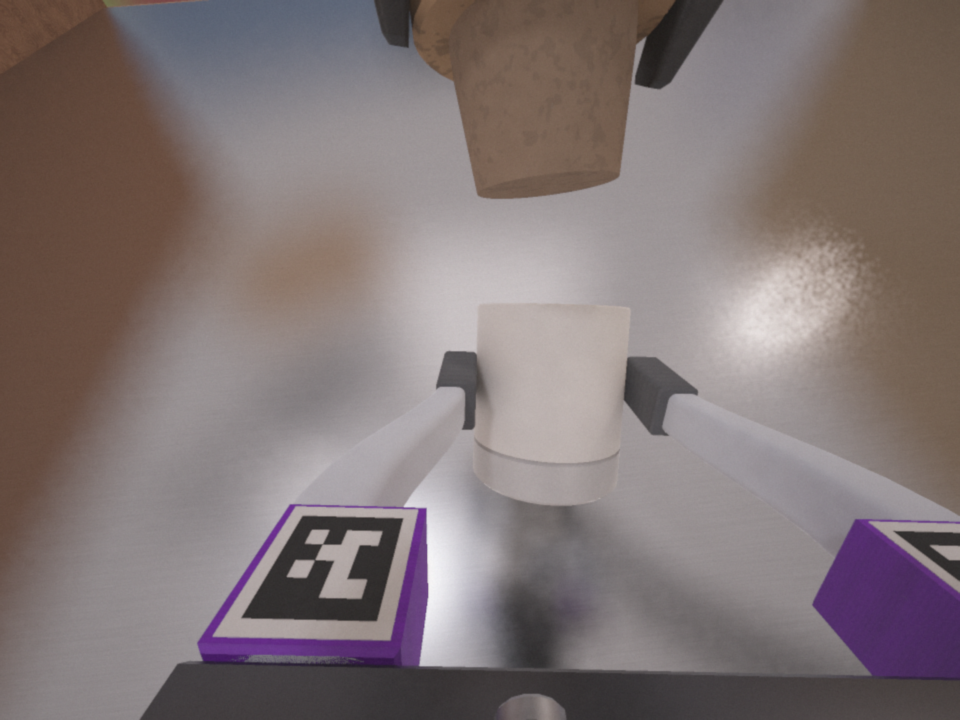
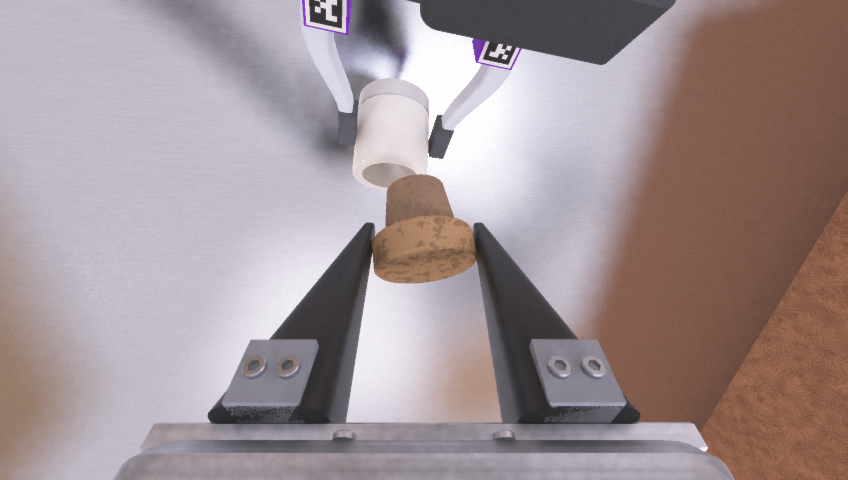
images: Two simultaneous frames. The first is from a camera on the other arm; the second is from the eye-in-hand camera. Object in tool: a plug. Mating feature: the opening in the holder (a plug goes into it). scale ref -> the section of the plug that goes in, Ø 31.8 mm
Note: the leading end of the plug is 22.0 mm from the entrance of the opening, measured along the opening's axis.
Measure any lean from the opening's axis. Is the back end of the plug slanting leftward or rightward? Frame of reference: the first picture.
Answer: It slants leftward.
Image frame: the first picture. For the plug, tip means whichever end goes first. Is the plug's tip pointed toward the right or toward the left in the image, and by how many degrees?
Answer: Toward the right, 6°
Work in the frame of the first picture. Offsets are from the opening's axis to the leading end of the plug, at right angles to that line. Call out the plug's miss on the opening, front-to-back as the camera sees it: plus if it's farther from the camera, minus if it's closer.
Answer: -34.0 mm
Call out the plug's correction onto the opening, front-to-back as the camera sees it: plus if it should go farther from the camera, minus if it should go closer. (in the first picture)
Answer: +34.0 mm
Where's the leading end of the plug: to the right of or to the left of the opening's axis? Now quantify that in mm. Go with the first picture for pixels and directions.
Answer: left, 2.7 mm
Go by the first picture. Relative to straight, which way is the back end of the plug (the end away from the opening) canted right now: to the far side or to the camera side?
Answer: Camera side
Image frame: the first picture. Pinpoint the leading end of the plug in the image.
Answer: (545, 186)
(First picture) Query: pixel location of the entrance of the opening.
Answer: (551, 306)
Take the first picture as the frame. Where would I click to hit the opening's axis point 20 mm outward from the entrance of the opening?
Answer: (555, 236)
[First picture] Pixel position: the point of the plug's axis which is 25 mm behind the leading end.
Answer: (539, 33)
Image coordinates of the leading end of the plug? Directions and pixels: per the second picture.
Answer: (415, 191)
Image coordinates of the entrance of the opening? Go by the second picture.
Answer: (390, 176)
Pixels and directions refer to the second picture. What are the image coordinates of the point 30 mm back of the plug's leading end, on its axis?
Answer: (423, 249)
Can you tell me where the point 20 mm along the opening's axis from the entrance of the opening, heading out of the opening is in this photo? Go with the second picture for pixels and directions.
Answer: (388, 209)
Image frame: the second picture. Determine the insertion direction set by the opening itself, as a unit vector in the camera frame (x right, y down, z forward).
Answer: [0.03, -0.96, 0.27]
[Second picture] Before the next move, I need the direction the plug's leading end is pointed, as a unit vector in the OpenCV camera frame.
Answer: [-0.13, -0.91, 0.40]
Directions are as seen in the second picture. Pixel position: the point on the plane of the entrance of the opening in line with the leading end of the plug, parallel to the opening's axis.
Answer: (417, 149)
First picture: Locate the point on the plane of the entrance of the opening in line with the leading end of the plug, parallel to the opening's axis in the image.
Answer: (540, 300)
